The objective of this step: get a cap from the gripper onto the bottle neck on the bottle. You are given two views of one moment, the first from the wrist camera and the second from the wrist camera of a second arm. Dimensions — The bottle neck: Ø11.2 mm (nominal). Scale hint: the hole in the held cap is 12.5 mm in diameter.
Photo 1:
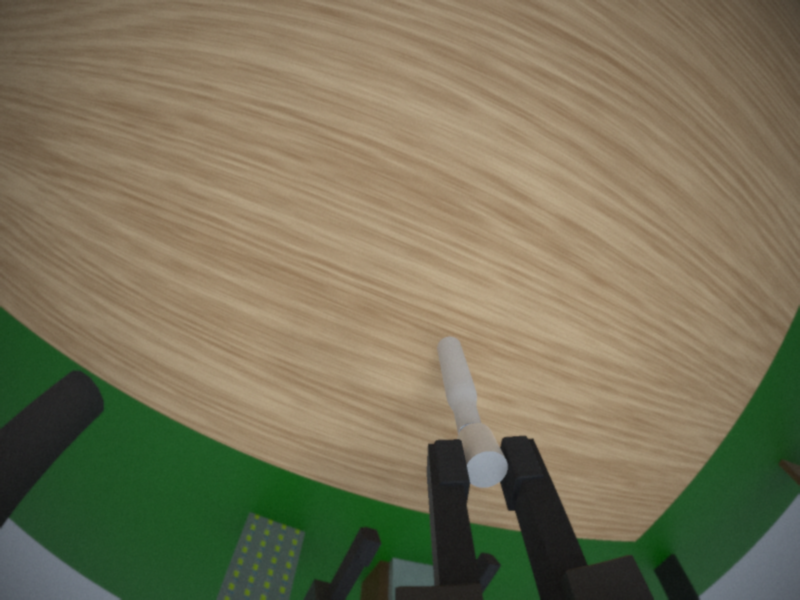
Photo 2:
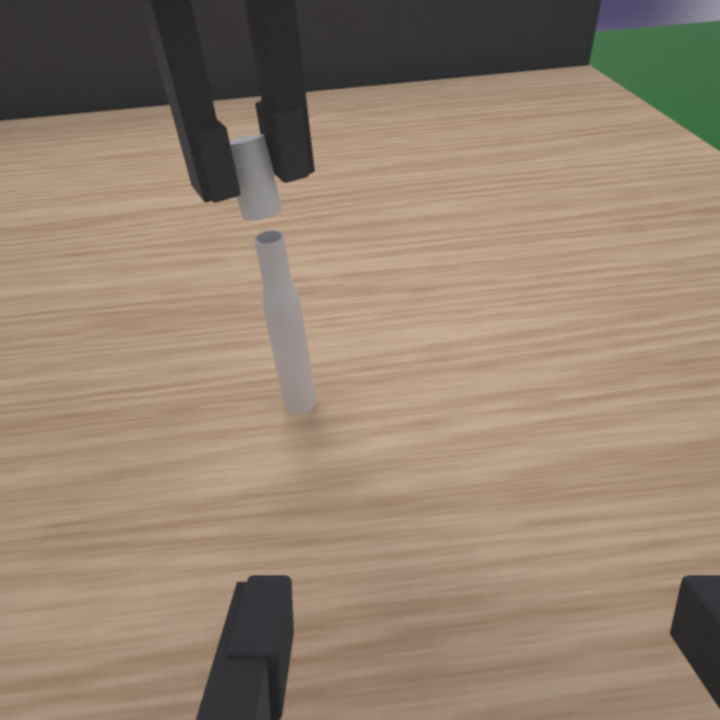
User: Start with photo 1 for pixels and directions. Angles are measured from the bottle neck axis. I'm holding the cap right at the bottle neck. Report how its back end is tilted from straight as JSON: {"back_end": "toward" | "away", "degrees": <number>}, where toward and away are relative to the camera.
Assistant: {"back_end": "toward", "degrees": 13.6}

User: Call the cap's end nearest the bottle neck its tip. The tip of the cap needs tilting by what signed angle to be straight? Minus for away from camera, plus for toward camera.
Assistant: +13.6°

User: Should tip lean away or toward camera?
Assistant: toward

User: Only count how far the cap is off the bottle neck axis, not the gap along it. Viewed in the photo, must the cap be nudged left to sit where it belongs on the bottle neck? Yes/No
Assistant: Yes

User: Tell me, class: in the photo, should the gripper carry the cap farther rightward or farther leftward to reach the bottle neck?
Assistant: It should carry it farther leftward.

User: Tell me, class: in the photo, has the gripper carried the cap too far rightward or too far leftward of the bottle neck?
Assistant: It has carried it too far rightward.

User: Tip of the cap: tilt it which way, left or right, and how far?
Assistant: 2.9° to the right

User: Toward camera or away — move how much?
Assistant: 3 mm away from the camera.
